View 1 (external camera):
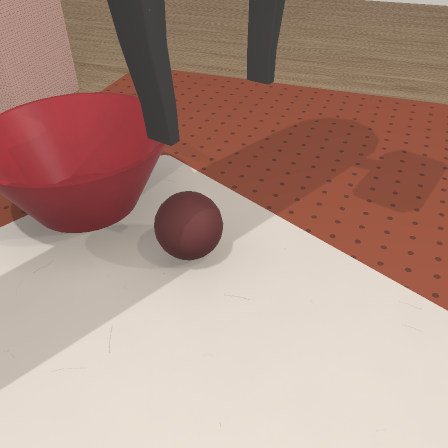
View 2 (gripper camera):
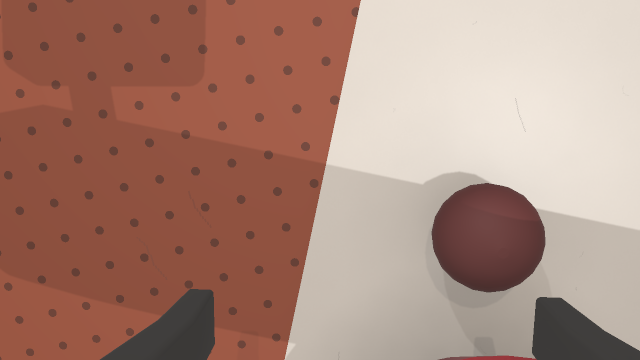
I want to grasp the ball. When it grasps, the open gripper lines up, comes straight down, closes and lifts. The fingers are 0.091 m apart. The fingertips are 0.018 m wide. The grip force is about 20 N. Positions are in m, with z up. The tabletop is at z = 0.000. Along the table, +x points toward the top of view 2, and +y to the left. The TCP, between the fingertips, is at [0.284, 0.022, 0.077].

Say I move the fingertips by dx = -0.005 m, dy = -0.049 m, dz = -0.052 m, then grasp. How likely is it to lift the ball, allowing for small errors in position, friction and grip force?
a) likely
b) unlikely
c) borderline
c

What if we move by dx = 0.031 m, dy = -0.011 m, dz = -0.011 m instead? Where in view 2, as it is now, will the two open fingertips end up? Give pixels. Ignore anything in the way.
[257, 205] and [565, 210]
